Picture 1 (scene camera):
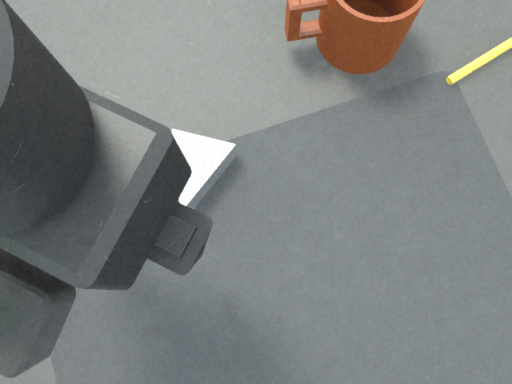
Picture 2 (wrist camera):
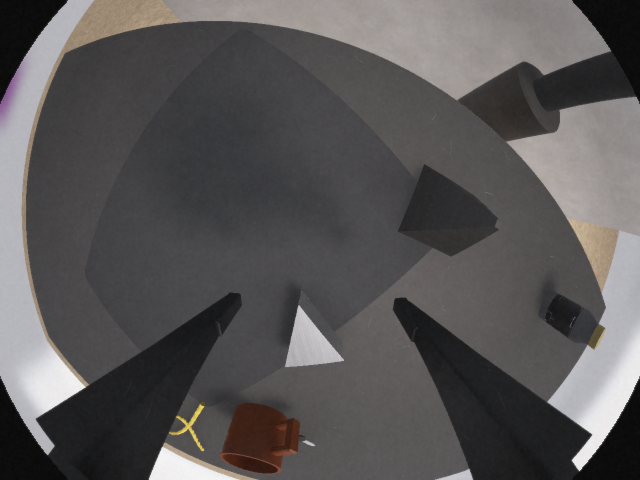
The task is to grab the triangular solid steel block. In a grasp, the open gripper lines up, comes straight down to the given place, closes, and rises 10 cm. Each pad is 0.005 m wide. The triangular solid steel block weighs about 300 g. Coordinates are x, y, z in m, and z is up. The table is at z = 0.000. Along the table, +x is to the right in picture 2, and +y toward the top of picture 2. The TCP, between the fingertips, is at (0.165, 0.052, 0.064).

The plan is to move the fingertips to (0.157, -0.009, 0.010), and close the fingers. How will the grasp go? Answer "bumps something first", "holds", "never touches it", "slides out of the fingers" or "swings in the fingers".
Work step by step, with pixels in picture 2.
Open fingertips: (263, 332) and (355, 336)
Their height above the table: 0.010 m
Way in: clear.
The fingers overlap it by 0.016 m from their tips.
Width at the pads: 0.036 m
Once gripped, the pads press on it about 25° from head-on.
Weight: about 300 g
Center of mass: (310, 337), 0.002 m horizontally from the middle of where it's gripped
The pads can hold that.
Answer: holds

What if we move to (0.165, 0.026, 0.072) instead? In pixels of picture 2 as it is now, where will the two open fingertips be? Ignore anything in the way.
(244, 347) and (390, 351)

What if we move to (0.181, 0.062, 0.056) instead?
(271, 275) and (416, 278)

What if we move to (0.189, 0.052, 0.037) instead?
(293, 281) and (414, 281)

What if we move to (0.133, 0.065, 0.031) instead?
(212, 256) and (328, 261)
